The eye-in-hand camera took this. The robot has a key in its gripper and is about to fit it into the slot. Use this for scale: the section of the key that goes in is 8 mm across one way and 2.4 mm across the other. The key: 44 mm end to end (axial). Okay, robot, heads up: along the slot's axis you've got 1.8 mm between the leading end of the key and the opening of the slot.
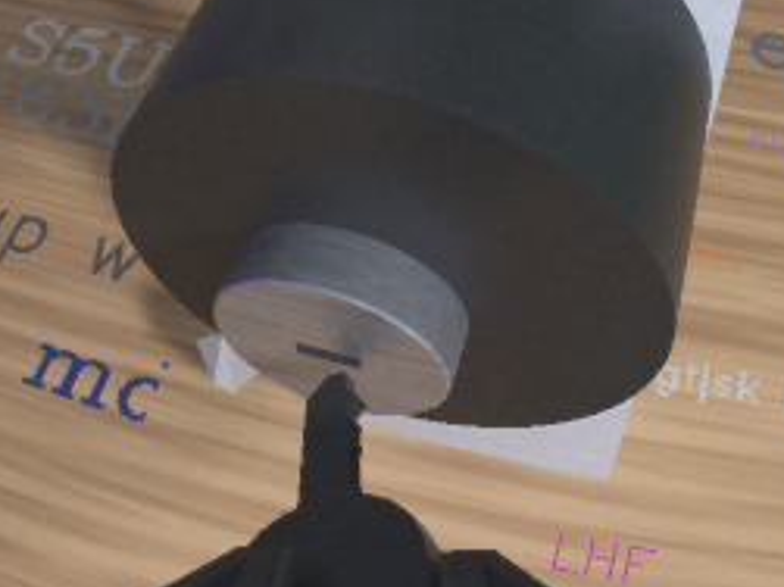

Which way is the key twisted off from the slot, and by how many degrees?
Counterclockwise, 28°
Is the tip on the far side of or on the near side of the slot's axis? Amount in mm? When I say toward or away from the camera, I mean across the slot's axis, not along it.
far side, 1.3 mm
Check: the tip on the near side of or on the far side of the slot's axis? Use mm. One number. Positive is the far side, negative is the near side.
1.3
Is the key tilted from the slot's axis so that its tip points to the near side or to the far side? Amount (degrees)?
far side, 14°
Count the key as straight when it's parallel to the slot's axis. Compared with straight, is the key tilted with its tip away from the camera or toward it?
It's tilted with its tip away from the camera.
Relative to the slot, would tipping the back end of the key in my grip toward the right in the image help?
No
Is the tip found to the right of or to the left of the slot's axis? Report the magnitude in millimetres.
right, 2.4 mm
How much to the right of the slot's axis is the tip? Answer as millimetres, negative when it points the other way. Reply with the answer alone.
2.4
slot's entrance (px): (328, 355)
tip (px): (340, 378)
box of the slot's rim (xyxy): [295, 341, 361, 369]
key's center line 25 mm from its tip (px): (329, 556)
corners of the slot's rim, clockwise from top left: (295, 341), (360, 358), (361, 369), (297, 352)
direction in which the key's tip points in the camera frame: [0.00, -0.57, 0.82]
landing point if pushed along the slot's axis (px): (345, 366)
